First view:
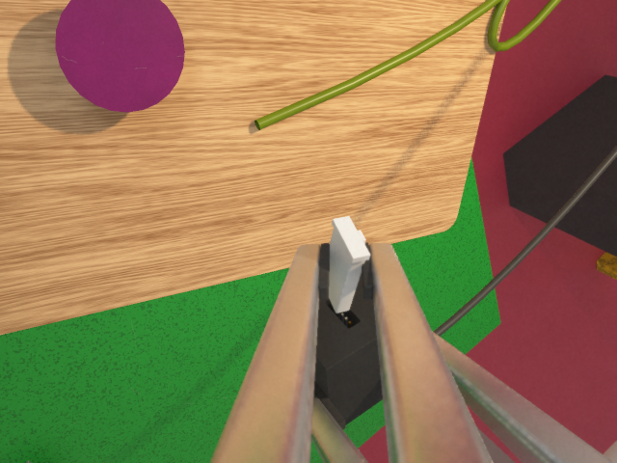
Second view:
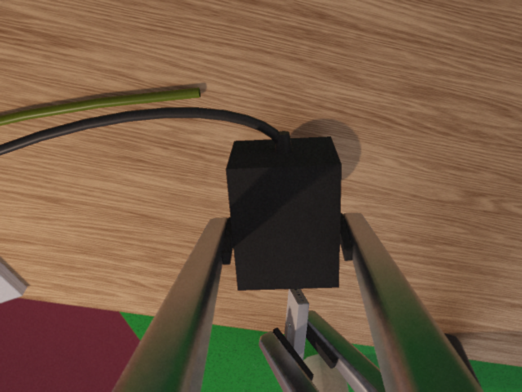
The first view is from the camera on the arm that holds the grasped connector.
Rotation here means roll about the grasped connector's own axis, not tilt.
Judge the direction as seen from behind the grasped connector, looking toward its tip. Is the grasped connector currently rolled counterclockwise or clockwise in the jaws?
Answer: Counterclockwise
